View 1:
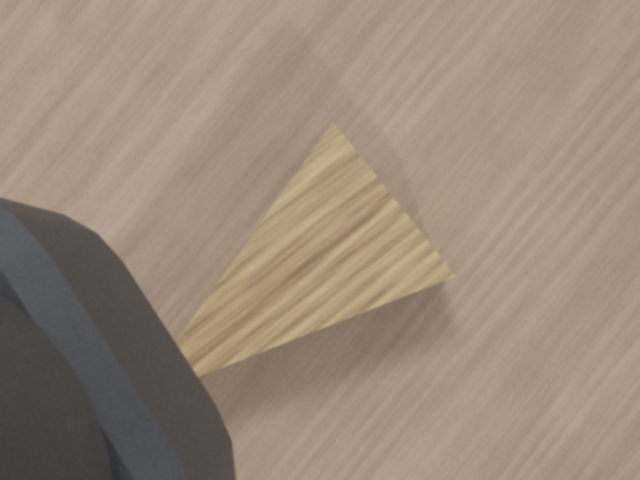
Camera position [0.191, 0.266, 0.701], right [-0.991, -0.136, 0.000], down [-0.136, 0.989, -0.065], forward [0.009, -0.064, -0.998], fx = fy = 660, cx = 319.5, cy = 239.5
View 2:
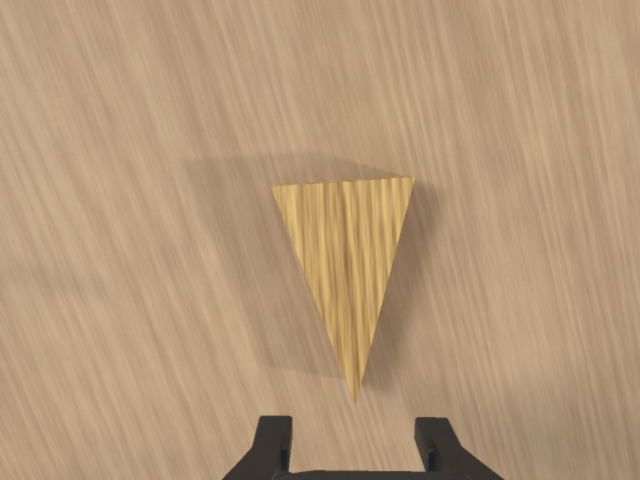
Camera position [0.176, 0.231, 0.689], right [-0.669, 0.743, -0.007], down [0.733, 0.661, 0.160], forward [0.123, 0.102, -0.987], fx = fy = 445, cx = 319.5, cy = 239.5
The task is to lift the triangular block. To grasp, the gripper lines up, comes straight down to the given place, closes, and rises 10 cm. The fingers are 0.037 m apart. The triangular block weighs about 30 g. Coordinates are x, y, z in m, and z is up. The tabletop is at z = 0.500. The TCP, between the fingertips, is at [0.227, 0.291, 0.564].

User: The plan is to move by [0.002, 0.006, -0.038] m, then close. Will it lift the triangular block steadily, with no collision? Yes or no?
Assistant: No

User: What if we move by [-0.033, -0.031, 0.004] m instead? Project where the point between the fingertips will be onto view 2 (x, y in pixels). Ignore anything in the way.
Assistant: [353, 288]

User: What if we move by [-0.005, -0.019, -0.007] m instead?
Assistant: [316, 365]

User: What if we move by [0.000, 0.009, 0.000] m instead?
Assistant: [375, 446]

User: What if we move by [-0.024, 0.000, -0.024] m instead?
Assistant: [394, 342]

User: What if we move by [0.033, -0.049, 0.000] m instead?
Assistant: [162, 401]

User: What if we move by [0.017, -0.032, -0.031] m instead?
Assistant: [253, 357]
